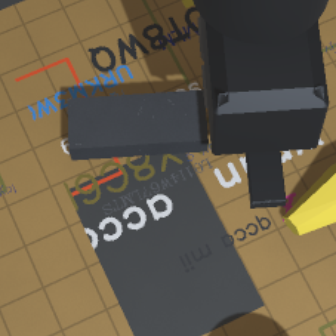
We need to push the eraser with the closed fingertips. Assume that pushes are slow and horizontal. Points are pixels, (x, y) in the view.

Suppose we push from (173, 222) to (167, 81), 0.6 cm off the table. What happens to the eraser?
It slides, and turns counterclockwise by about 60° (seen from above).

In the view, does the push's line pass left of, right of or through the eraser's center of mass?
Right of it

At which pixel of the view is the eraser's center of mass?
(138, 125)

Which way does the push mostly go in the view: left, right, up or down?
up
